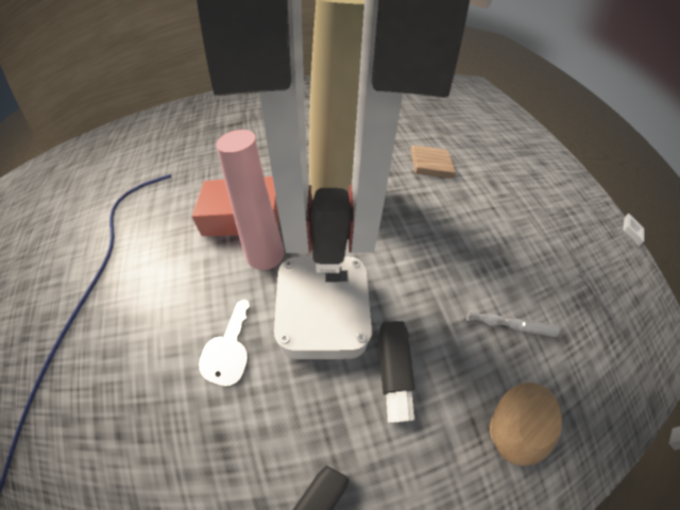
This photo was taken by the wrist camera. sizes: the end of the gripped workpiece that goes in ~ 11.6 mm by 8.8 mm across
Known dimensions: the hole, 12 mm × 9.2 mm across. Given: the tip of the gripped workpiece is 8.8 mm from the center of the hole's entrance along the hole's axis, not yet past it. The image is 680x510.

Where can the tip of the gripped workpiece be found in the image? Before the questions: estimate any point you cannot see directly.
[327, 267]
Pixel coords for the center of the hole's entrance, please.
[336, 276]
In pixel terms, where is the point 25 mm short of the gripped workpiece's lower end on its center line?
[329, 240]
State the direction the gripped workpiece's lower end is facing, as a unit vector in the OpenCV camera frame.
[-0.06, 0.51, 0.86]
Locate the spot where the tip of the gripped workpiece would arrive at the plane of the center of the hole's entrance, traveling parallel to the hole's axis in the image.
[327, 275]
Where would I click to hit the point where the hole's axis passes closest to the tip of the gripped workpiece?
[337, 267]
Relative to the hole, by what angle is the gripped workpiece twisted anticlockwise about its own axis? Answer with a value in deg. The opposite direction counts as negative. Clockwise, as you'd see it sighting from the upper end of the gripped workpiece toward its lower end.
-1
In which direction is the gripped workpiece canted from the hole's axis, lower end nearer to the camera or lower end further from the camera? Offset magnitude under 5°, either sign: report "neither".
neither
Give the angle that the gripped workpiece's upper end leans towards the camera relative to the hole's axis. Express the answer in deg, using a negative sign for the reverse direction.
3
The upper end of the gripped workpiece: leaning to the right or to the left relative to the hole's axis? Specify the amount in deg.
right, 1°
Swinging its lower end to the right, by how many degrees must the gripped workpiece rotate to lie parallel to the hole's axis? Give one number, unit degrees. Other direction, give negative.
1
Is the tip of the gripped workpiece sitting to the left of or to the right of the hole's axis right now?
left
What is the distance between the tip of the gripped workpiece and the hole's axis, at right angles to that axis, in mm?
5 mm
